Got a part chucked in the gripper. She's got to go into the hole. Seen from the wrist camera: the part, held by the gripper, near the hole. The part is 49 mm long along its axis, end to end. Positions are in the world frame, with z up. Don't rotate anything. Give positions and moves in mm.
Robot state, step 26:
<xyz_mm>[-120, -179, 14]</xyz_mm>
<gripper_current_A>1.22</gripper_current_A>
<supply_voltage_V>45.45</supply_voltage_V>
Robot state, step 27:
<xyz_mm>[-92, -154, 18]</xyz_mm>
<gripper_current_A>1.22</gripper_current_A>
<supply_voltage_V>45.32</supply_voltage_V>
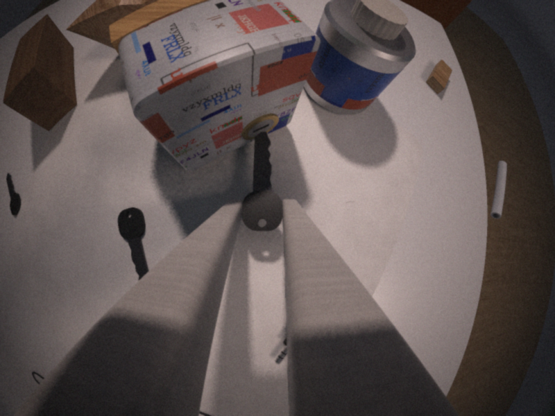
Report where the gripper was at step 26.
[-120, -179, 14]

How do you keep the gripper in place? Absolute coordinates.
[-92, -154, 18]
